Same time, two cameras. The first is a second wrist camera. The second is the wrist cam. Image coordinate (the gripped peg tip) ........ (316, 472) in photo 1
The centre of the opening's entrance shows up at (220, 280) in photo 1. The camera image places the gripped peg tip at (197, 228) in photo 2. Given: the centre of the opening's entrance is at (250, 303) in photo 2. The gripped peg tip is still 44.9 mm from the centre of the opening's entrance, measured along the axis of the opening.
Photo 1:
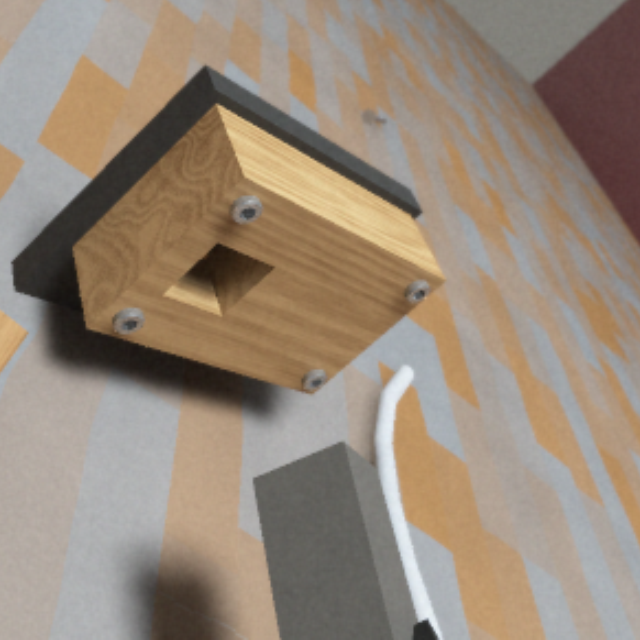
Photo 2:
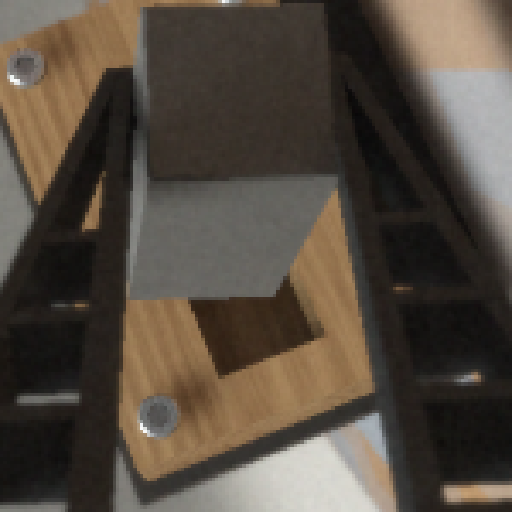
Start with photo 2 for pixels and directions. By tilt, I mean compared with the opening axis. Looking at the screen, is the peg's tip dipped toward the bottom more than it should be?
Yes
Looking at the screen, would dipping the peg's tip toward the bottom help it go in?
No
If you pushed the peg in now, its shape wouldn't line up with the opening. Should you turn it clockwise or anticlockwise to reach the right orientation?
Turn it anticlockwise.
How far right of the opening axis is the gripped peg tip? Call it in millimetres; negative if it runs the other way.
-5.6
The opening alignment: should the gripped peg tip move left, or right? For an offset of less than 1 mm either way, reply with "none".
right
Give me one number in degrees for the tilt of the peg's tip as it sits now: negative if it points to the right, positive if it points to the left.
+7°
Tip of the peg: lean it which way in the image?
Right
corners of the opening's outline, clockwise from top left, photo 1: (162, 295), (217, 242), (275, 267), (222, 316)
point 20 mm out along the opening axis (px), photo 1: (246, 364)
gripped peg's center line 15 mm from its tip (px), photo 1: (338, 570)
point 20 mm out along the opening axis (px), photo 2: (249, 272)
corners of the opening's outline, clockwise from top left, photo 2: (176, 272), (281, 231), (326, 335), (219, 378)
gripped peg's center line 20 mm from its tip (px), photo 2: (215, 168)
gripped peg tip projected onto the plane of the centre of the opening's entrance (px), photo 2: (210, 307)
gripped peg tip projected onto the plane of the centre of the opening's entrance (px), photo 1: (244, 265)
